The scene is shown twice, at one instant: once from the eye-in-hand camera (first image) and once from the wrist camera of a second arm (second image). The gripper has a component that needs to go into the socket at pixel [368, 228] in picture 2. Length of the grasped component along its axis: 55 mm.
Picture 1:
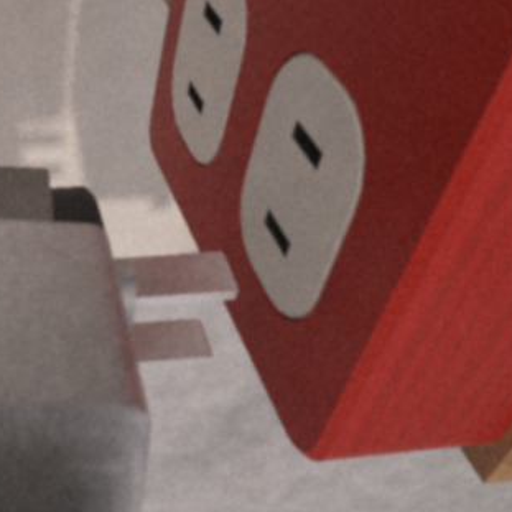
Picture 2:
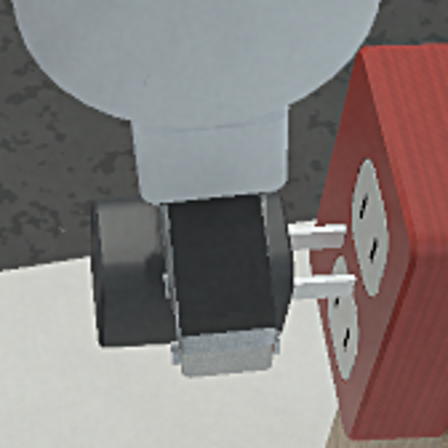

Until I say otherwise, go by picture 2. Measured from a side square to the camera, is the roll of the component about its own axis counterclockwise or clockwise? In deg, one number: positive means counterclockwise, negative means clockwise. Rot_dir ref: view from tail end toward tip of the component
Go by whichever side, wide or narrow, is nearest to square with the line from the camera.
33.6
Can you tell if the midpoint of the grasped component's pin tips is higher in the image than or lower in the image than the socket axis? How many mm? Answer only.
Lower, 6.8 mm
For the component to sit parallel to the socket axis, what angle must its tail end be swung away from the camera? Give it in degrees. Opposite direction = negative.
-0.5
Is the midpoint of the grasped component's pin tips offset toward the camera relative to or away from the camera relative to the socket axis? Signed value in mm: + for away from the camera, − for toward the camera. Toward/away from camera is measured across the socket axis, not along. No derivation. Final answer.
-12.9
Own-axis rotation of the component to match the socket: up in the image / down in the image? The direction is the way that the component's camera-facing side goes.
Up
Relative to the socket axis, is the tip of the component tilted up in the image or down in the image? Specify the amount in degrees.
Up, 0.9 deg
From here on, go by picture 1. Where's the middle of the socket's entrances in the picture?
(291, 190)
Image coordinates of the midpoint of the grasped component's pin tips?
(217, 309)
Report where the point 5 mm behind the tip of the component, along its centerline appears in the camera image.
(178, 312)
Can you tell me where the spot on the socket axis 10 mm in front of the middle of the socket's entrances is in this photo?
(209, 195)
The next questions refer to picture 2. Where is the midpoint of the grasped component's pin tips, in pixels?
(349, 260)
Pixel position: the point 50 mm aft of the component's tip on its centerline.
(119, 274)
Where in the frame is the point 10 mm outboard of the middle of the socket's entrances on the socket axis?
(324, 230)
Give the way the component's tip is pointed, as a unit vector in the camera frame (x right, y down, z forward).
[0.99, -0.07, 0.08]
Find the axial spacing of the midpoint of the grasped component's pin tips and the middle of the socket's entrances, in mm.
7.9 mm
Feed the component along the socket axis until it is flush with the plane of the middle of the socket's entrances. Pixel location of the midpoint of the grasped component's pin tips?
(384, 259)
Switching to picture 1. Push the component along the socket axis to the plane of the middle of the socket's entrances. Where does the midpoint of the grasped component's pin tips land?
(278, 304)
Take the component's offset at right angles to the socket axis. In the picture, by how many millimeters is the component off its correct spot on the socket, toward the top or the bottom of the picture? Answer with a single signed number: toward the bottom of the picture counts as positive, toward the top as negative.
+13.7 mm
